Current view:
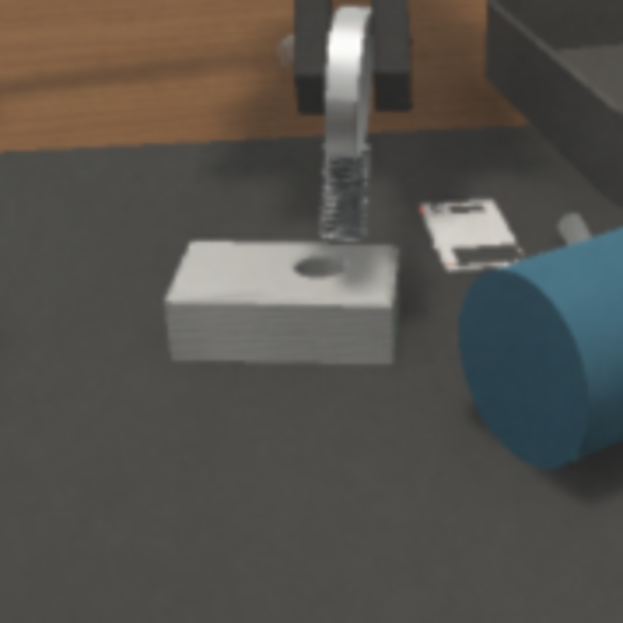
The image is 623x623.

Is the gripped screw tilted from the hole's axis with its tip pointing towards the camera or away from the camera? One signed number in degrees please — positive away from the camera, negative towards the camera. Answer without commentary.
-8
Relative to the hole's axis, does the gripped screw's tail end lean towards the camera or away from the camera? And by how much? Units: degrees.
away, 8°
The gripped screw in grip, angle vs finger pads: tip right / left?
left
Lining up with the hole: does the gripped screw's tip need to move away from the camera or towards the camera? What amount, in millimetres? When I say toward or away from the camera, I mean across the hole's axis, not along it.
towards, 2 mm
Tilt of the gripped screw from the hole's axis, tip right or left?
left
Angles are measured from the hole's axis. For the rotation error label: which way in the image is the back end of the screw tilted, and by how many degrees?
Right, 5°
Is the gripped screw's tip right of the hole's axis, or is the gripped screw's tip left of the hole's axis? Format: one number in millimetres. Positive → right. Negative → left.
5
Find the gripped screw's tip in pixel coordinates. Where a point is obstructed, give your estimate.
(342, 234)
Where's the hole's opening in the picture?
(319, 264)
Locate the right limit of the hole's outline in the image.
(345, 263)
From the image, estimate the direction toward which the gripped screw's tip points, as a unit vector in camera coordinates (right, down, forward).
[-0.07, 0.90, 0.43]
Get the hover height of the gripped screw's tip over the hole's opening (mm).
6 mm
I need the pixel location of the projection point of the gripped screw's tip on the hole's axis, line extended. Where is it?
(318, 239)
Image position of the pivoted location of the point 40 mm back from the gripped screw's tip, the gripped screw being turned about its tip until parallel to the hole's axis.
(336, 44)
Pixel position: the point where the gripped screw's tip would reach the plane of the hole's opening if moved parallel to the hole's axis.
(343, 259)
